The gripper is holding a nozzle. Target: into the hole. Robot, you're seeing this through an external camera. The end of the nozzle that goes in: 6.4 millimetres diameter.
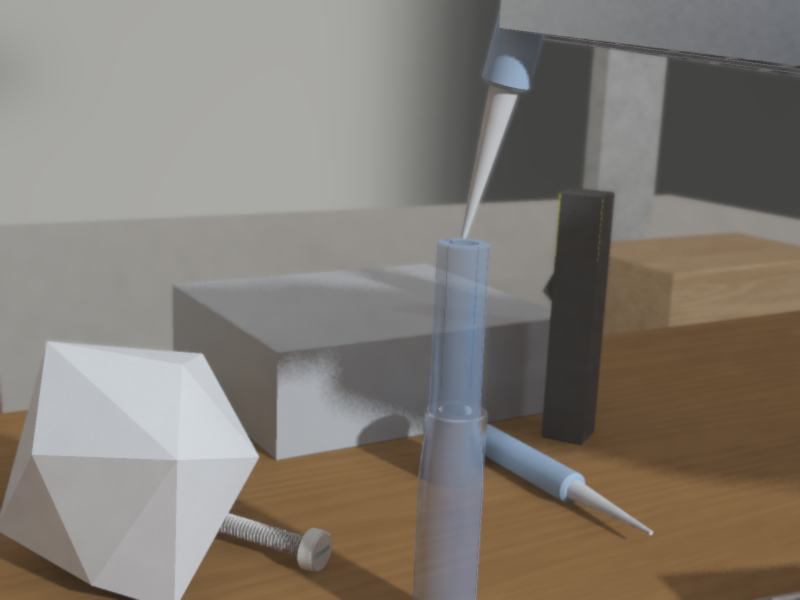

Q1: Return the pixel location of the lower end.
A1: (463, 237)
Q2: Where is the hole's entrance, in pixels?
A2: (463, 242)
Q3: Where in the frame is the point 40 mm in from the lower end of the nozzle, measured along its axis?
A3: (511, 60)
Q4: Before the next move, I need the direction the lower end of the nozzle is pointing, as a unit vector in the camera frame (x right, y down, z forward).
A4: [-0.23, 0.91, 0.35]
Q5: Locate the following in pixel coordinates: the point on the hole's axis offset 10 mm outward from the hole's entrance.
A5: (465, 198)
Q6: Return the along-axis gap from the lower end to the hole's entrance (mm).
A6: 1 mm
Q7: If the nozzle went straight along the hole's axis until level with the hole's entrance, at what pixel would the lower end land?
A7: (463, 243)
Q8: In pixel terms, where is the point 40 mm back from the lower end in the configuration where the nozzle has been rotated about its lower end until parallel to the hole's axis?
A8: (473, 53)
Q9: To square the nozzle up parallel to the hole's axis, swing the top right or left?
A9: left
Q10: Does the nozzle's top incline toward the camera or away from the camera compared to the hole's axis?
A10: toward
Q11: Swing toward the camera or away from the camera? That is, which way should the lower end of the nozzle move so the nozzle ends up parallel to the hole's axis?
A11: toward
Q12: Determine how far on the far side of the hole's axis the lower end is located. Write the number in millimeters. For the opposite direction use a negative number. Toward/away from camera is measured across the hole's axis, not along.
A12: -1
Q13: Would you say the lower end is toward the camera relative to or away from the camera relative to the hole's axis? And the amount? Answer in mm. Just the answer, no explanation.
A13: toward, 1 mm
